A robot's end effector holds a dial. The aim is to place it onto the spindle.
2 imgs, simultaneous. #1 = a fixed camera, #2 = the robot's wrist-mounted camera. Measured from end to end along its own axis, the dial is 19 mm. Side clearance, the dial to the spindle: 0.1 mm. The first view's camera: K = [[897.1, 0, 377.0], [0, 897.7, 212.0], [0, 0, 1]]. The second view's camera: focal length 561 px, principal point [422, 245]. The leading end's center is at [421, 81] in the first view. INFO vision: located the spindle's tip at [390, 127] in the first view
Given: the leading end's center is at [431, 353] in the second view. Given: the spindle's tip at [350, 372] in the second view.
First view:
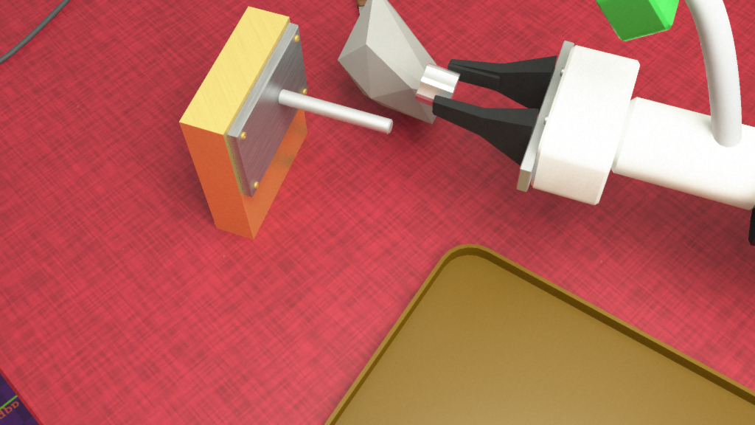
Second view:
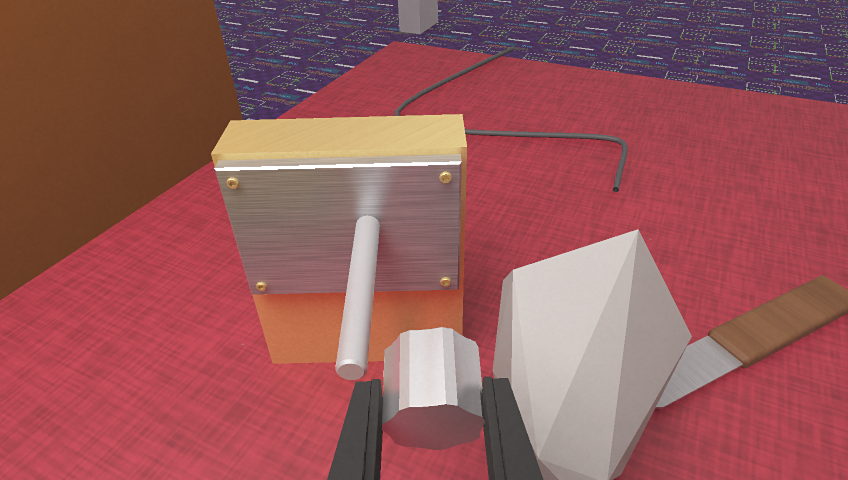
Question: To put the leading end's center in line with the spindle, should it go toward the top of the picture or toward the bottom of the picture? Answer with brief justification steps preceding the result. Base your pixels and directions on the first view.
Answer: Leading end at [421, 81], spindle at [390, 127]
Gap along the axis ≈ 10.7 mm
Pushed straight on, it lands at [403, 76]
Its miss has a component of 52.5 px toward the top of the picture
Scale that way ≈ 1.79 px/mm
Offset = 52.5 / 1.79 = 29.3 mm
So: Down
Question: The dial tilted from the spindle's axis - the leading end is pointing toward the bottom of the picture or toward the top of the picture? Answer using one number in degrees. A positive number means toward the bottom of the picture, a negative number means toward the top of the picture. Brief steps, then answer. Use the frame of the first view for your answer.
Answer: Leading end at [421, 81]
10 mm back along its center line: [438, 87]
If it were straight, that would be at [439, 85]
The difference has a component of 1.6 px toward the bottom of the picture
At about 1.82 px/mm, that's 1.6 / 1.82 = 0.9 mm
Its tail end leans asin(0.9 / 10) = 5° that way, so its leading end points toward the top of the picture
So: -5
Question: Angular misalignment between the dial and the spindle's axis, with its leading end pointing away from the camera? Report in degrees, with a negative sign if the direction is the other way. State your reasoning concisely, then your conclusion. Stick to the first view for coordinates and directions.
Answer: If it were straight, the dial would be seen about 79° from end-on
It's seen about 86° from end-on
Its tail end leans 86 - 79 = 7° further from the camera, so its leading end points nearer to the camera
So: -7
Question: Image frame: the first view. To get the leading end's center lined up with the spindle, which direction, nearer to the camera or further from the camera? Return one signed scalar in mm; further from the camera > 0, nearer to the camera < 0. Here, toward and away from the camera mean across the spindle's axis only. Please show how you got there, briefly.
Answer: The first view: leading end at [421, 81], spindle at [390, 127]
The second view: leading end at [431, 353], spindle at [350, 372]
Let g be the gap along the axis, d the offset away from the first view's camera, and s the offset downward in the first view
s ≈ -29.3 mm
In the first view it looks 9.8 mm out along the axis: 0.98 g + 0.21 d + 0.01 s = 9.8
In the second view it looks 18.3 mm across the axis (right is positive): 0.73 d - 0.68 s = 18.3
Solving: g = 10.8 mm, d = -2.2 mm
So: +2.2
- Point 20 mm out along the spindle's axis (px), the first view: [424, 136]
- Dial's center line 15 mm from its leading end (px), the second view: [433, 412]
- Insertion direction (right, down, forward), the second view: [-0.01, -0.62, 0.78]
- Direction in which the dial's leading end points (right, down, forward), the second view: [-0.02, -0.73, 0.68]
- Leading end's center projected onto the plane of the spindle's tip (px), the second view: [430, 320]
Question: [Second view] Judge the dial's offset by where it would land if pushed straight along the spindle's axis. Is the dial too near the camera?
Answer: Yes
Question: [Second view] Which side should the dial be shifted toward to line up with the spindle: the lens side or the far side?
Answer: the far side
